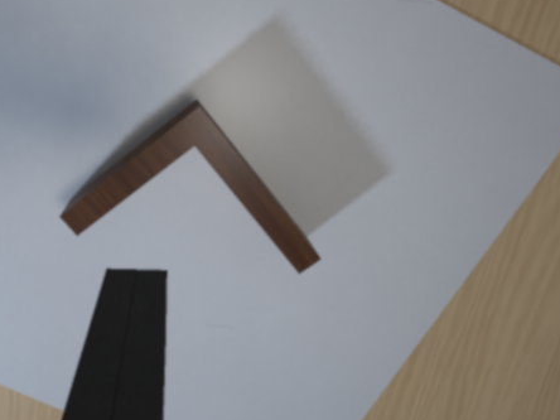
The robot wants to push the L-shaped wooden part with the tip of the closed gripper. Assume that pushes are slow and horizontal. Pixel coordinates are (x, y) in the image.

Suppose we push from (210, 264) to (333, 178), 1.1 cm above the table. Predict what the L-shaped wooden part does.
It slides, and turns counterclockwise by about 40° (seen from above).
